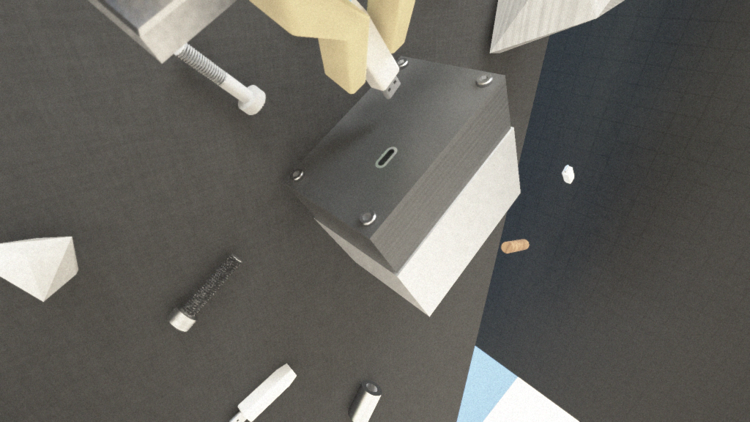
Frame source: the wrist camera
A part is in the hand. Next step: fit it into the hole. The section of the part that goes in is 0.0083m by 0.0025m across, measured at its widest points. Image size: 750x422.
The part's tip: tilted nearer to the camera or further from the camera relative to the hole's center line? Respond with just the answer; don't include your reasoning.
Further

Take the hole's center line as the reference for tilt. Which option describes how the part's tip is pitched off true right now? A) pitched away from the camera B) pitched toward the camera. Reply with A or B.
A

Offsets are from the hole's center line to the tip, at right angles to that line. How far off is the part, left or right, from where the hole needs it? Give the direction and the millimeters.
13 mm right

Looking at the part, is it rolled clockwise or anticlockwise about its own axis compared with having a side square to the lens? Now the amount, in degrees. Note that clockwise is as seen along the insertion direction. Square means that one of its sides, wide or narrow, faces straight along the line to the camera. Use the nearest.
28° anticlockwise

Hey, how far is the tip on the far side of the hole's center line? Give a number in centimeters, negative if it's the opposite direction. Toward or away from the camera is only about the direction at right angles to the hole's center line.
1.9

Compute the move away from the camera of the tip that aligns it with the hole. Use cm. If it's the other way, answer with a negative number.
-1.9

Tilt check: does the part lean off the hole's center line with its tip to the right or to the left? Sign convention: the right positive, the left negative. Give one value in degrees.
8

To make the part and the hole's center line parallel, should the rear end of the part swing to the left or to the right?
Right

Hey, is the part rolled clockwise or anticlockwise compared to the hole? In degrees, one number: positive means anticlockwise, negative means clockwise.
-1

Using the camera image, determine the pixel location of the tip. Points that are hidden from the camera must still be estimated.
(393, 90)

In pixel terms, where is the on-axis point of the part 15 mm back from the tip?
(375, 62)

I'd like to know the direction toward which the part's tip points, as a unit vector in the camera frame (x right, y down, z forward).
[0.46, 0.39, 0.80]

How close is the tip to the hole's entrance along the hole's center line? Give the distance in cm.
1.1 cm

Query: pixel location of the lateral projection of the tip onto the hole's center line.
(375, 136)

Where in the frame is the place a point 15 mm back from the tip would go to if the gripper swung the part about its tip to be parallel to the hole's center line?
(379, 57)

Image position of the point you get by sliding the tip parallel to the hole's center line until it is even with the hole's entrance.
(402, 112)

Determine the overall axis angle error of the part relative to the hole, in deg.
10
